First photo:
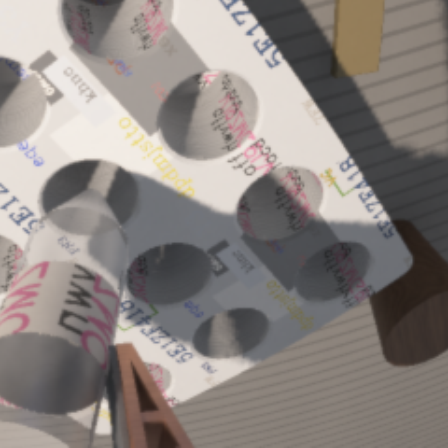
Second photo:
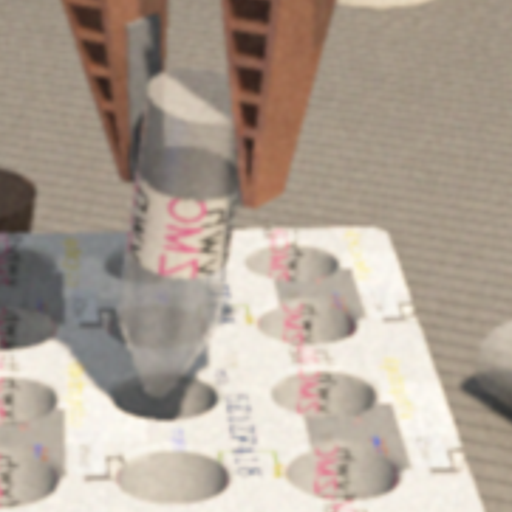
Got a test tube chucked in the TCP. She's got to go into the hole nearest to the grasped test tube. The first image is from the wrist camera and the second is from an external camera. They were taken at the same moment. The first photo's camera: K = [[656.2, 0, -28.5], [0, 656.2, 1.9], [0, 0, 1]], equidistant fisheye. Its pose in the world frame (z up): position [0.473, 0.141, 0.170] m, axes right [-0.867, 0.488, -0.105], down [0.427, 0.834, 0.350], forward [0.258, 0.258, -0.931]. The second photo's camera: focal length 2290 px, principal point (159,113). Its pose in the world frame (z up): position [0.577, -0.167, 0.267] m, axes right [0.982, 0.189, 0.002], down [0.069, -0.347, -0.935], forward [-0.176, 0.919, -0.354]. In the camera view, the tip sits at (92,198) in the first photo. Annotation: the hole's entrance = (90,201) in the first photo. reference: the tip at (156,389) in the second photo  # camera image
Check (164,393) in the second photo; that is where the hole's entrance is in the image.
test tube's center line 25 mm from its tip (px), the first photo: (71,274)
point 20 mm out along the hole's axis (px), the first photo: (95,265)
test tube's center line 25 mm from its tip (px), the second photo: (172,284)
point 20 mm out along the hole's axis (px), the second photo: (165,301)
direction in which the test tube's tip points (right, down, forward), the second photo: [-0.12, 0.86, 0.50]
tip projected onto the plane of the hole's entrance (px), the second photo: (156,397)
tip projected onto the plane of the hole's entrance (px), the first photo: (91,193)

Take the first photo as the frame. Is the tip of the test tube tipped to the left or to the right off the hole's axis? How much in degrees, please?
11 deg right

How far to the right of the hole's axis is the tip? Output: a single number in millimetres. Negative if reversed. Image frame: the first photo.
0

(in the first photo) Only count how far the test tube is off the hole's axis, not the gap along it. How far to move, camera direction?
2 mm away from the camera.

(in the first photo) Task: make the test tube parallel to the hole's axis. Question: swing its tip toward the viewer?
yes

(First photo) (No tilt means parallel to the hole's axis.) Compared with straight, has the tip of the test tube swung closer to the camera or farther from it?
farther

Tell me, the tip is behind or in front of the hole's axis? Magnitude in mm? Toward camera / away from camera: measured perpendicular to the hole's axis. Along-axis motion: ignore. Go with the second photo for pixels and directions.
2 mm in front
